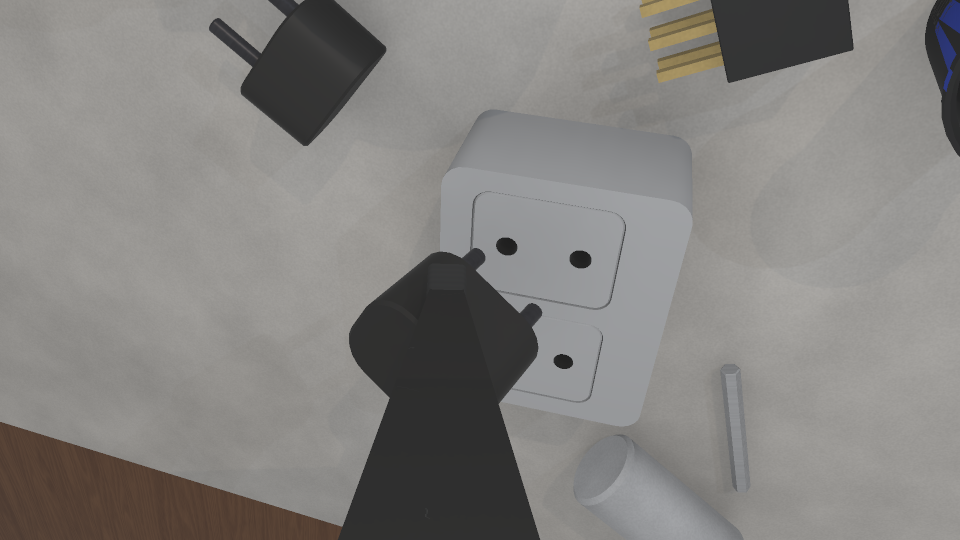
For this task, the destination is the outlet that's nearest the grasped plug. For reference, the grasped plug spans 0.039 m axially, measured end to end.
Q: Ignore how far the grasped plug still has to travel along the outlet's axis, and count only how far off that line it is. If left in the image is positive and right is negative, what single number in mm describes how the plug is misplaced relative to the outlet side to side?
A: +6 mm
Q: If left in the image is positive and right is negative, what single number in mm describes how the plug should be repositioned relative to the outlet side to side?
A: -6 mm
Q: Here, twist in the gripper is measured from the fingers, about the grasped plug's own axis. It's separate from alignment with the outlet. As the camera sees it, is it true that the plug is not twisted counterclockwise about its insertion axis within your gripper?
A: Yes
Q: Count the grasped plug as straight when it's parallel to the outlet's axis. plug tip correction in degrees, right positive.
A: -18
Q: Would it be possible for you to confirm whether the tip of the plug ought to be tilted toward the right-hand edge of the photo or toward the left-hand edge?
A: It ought to be tilted toward the left-hand edge.
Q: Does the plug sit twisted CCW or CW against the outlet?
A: It sits twisted 30° CW.
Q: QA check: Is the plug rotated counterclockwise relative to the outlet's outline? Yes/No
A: No
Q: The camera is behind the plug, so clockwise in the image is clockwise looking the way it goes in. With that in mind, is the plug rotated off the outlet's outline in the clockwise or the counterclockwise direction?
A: It's rotated off in the clockwise direction.
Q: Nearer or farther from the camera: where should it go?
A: nearer
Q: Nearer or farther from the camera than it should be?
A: farther
